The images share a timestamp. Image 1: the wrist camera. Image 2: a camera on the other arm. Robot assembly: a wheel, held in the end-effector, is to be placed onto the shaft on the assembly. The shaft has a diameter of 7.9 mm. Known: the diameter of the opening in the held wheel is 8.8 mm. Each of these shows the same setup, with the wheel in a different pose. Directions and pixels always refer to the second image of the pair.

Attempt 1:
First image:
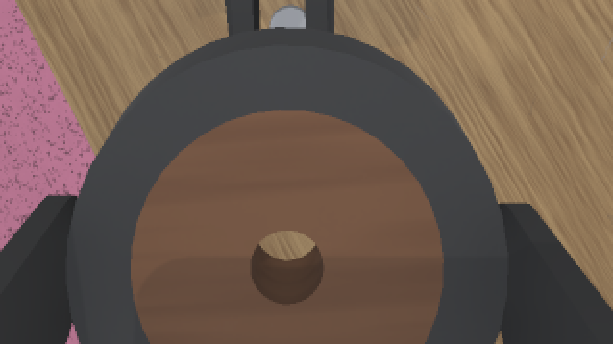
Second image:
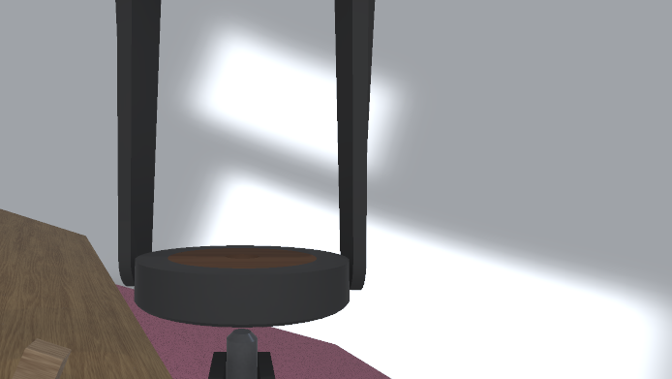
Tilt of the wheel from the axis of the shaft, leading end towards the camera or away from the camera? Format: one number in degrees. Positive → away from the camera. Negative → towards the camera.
0

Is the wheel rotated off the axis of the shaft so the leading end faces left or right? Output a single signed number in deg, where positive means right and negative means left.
0

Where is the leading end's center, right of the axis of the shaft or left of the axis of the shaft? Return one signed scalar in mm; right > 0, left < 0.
0.0
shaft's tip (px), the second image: (241, 331)

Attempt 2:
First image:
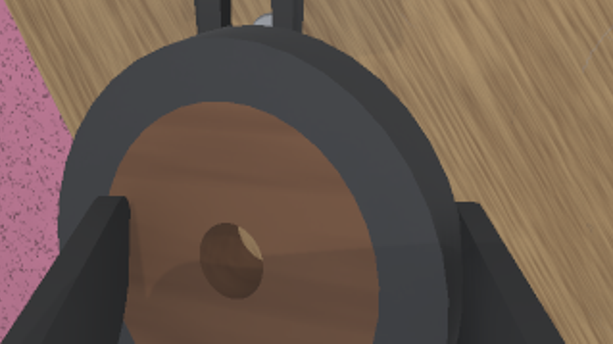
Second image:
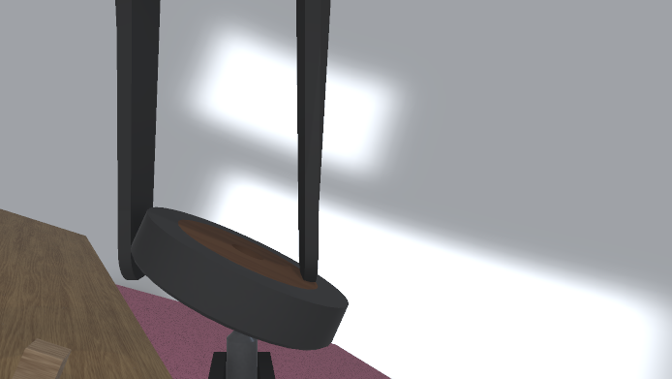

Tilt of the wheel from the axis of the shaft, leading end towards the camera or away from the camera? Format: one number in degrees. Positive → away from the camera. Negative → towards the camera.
4

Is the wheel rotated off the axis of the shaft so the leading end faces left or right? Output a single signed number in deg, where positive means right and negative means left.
-24

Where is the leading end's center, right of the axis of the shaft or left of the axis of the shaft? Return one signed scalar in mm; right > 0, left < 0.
-2.8
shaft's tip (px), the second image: (241, 331)
